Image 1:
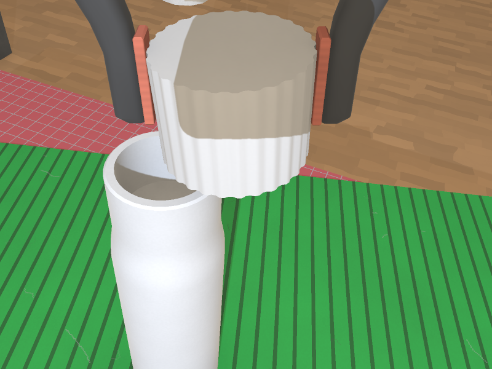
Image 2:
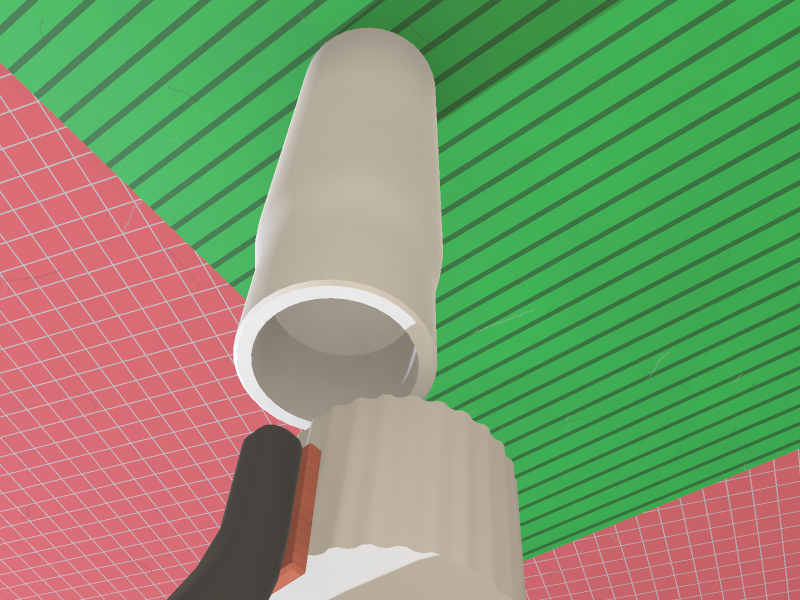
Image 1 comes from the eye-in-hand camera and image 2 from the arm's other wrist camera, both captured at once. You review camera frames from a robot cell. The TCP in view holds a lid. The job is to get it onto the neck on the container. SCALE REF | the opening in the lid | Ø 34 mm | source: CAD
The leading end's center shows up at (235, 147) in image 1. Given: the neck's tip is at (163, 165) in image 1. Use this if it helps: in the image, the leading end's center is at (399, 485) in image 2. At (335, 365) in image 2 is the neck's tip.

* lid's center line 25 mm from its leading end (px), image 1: (231, 62)
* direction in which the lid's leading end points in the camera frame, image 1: [0.02, 0.73, 0.68]
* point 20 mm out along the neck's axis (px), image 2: (323, 458)
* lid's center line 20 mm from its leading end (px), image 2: (390, 587)
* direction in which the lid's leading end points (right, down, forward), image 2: [0.06, -0.52, 0.85]
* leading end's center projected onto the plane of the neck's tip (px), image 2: (400, 439)
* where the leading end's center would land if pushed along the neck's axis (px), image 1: (233, 176)
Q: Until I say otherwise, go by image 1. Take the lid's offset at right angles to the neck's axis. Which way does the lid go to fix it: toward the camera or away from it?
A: Away from the camera, 4.3 mm.
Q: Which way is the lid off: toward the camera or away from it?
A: Toward the camera, 4.3 mm.
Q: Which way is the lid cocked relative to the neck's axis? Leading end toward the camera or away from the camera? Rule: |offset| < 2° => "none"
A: none
